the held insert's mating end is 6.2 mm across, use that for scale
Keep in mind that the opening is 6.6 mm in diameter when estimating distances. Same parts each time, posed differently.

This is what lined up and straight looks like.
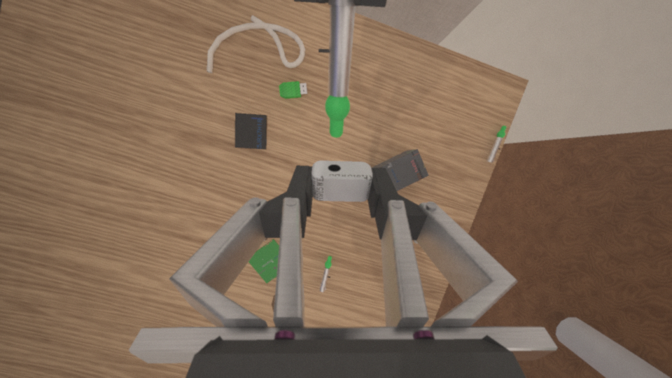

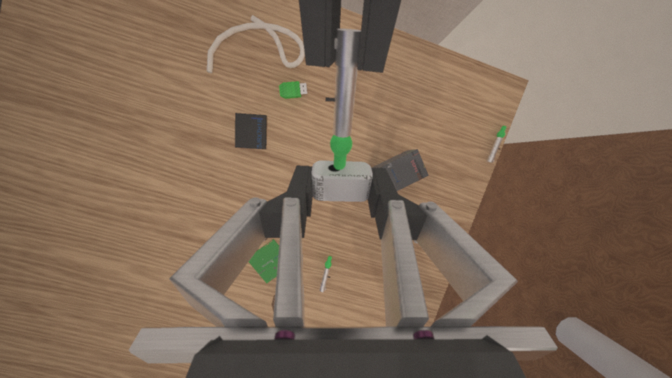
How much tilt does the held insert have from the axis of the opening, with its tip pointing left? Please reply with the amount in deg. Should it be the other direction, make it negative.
0
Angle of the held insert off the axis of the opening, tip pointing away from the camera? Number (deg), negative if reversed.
-1
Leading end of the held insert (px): (339, 167)
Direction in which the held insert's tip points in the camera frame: [-0.05, 0.77, 0.63]
